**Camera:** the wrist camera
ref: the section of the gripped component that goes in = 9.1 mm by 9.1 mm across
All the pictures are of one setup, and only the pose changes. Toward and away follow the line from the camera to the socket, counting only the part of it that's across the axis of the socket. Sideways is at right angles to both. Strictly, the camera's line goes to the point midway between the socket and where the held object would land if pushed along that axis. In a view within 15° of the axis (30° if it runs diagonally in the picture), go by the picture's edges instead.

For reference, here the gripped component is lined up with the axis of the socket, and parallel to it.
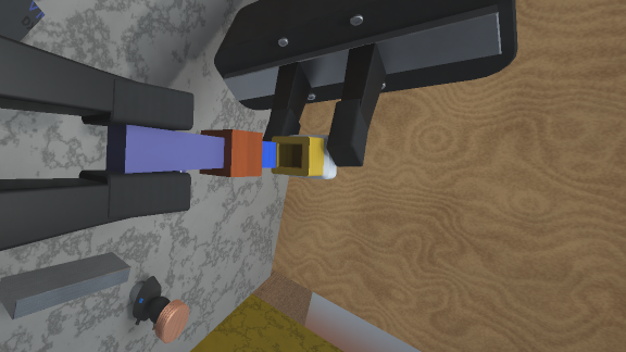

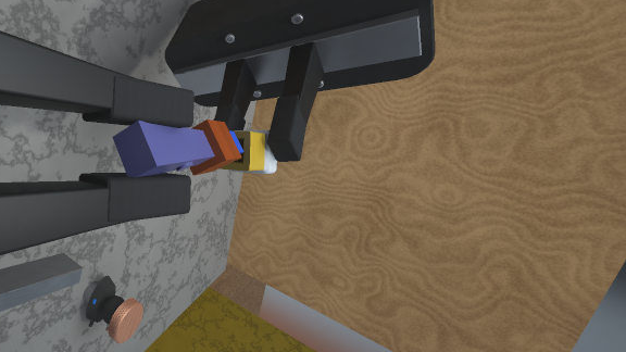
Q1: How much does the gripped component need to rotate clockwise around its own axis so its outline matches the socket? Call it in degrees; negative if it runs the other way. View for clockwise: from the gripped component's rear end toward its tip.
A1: 27.2
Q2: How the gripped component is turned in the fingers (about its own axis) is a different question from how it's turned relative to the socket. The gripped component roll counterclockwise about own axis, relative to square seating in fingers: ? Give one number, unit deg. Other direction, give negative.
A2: 27.4

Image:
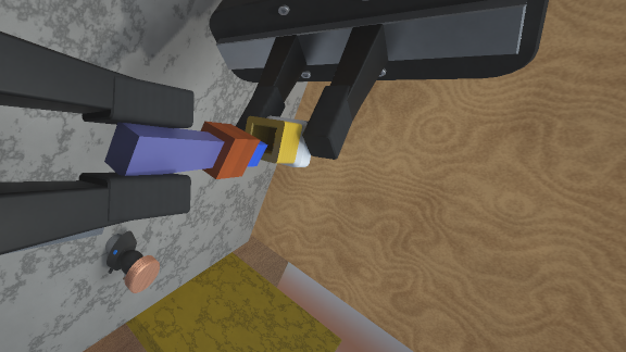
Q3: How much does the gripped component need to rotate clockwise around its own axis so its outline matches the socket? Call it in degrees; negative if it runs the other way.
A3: -16.4
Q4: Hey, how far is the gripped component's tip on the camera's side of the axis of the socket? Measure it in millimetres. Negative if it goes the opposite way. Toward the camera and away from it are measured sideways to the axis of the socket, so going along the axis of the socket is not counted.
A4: -2.5
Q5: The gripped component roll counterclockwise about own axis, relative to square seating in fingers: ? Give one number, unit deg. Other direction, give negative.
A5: -26.9

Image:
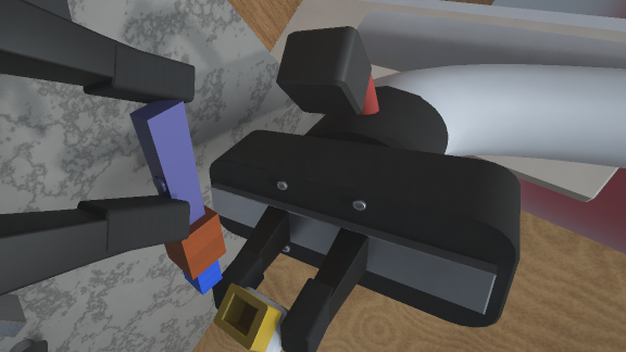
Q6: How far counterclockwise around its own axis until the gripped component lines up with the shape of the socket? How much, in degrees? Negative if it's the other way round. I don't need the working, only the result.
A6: 7.0
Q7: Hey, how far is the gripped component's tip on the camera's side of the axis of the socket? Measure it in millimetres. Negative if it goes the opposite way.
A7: -7.1
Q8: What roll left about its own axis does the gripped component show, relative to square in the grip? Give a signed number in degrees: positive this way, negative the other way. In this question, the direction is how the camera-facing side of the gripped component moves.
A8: 27.6

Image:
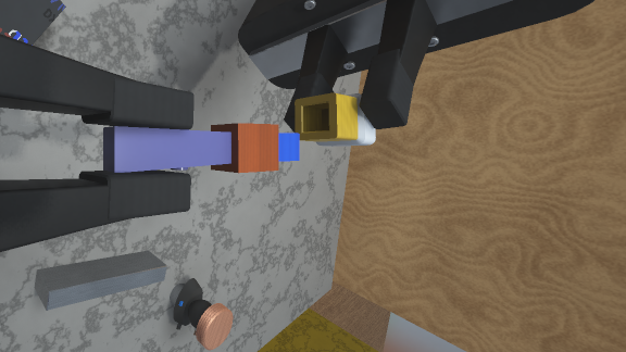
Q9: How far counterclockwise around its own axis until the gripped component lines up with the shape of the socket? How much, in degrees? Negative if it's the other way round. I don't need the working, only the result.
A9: 2.5
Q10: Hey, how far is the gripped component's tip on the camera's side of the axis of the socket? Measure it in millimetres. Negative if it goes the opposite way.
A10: -0.8
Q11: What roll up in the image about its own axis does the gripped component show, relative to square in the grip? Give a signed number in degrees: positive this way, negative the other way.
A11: -0.1

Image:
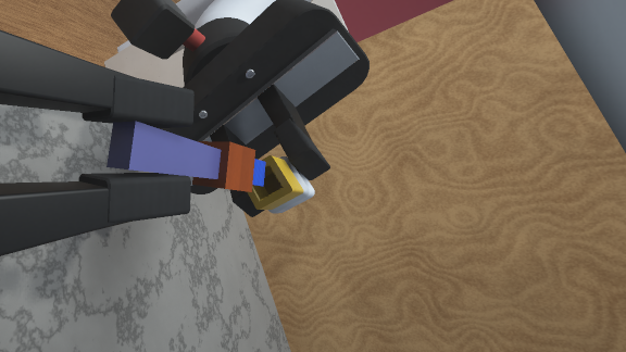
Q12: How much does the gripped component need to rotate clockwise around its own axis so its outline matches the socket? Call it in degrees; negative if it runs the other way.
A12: -35.8
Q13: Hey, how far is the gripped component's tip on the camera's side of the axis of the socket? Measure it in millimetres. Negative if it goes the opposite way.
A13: -2.5
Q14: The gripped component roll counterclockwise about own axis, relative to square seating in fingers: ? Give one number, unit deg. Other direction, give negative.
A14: -0.1

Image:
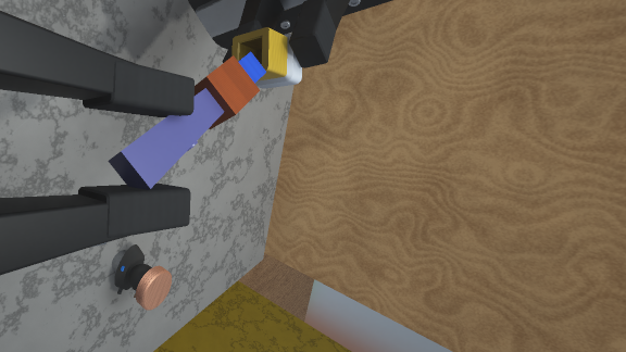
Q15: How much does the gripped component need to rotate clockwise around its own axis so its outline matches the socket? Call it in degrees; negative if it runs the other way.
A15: 22.0
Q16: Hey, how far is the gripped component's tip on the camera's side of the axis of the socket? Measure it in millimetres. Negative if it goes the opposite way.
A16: 5.4
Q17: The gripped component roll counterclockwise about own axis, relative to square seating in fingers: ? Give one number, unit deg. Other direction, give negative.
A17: 22.9

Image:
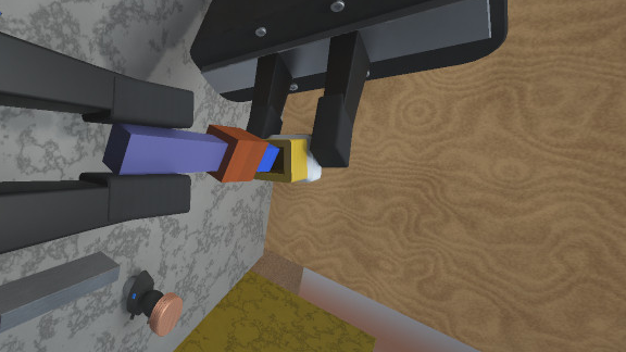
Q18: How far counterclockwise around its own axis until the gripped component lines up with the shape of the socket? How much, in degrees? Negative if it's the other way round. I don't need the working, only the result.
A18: 24.2
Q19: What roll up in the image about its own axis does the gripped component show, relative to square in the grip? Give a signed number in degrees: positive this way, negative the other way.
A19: -24.2
